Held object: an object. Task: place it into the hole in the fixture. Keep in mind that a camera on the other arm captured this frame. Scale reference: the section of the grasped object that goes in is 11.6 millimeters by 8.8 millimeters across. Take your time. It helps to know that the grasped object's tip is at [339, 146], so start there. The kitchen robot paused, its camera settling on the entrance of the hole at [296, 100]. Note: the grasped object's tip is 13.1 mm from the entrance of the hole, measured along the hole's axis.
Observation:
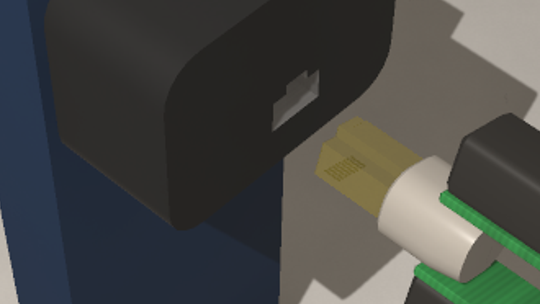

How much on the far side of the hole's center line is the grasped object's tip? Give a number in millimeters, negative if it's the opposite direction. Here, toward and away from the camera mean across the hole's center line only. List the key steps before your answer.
Tip at [339, 146], hole at [296, 100]
Gap along the axis ≈ 13.1 mm
Pushed straight in, it lands at [283, 107]
Its miss has a component of 6.8 px toward the camera
Scale that way ≈ 2.62 px/mm
Offset = 6.8 / 2.62 = 2.6 mm
So: -2.6
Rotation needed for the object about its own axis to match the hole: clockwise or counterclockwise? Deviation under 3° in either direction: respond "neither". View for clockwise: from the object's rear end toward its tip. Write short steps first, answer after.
Across its tip, its midline runs from [333, 166] to [345, 125]
Matched to the hole, that would run from [338, 163] to [341, 128]
So it's rolled about 16° clockwise
So: Counterclockwise
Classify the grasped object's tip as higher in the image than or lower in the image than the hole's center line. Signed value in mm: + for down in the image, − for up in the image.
2.2
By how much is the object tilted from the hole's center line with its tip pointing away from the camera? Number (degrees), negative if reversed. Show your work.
Tip at [339, 146]
30 mm back along its center line: [477, 241]
If it were straight, that would be at [477, 241]
The difference has a component of 0.0 px toward the camera
At about 1.97 px/mm, that's 0.0 / 1.97 = 0.0 mm
Its rear end leans asin(0.0 / 30) = 0° that way
So: 0
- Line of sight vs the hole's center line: 63°
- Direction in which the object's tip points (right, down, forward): [-0.73, -0.57, 0.38]
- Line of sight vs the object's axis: 65°
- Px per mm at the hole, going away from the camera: 2.6
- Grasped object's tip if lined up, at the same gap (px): [352, 138]
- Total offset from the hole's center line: 3.4 mm
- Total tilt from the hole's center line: 0°
